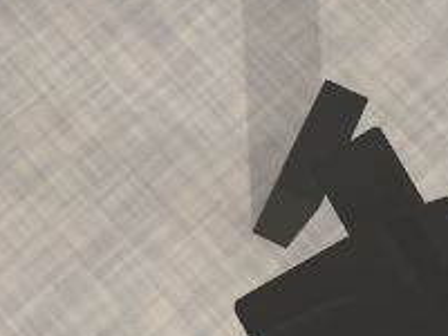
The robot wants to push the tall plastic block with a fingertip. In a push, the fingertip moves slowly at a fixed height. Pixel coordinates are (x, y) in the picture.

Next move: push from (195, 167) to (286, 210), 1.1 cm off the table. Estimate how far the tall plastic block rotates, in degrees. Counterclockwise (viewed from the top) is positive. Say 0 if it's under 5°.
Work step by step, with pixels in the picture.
In the picture, it goes mostly right.
The center of mass is at (303, 173). Projected to the push's height, it's at (292, 192).
The push's line passes below the center of mass.
Pushing right, below the center of mass, turns it counterclockwise.
Answer: 53
